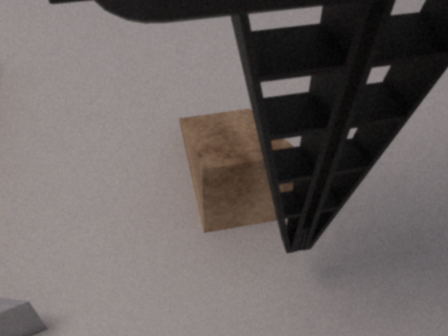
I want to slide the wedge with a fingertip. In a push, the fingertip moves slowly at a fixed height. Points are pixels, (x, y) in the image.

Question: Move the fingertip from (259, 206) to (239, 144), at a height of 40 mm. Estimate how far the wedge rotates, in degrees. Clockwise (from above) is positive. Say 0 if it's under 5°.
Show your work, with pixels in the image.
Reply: In the image, it goes mostly up.
The center of mass is at (234, 162). Projected to the push's height, it's at (236, 130).
The push's line passes through the center of mass.
Pushing up, through the center of mass, slides it with almost no turn.
Answer: 0
